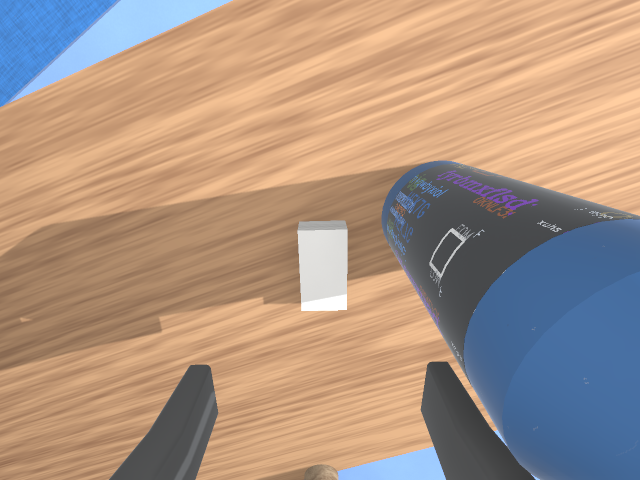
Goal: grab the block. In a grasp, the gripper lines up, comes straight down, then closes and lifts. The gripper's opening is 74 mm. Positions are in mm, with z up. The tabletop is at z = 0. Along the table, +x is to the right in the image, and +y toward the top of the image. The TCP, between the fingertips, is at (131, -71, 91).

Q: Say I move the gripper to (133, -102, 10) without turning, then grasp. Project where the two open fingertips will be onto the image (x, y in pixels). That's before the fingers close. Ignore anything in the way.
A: (263, 325) and (379, 323)

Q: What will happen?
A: The fingers miss it, and close on air.

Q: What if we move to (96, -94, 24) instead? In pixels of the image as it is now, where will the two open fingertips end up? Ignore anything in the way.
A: (194, 328) and (321, 326)

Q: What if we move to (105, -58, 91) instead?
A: (133, 363) and (352, 360)
